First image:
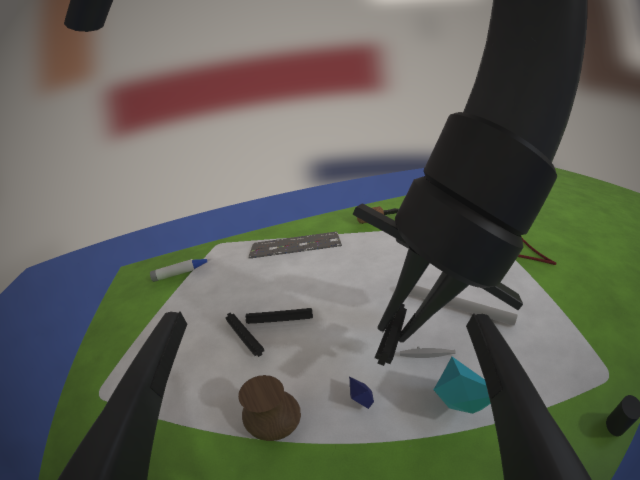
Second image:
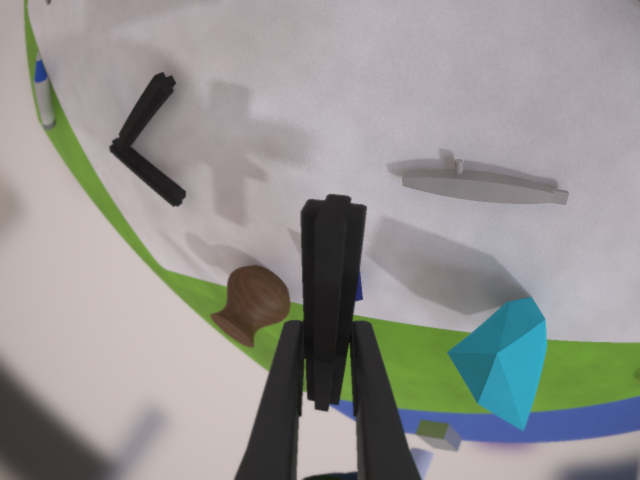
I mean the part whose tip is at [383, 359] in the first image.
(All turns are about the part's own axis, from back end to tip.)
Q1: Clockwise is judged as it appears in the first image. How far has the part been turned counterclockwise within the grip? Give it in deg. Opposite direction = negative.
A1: 10
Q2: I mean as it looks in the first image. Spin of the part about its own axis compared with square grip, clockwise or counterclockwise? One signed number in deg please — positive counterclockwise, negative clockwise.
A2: 10
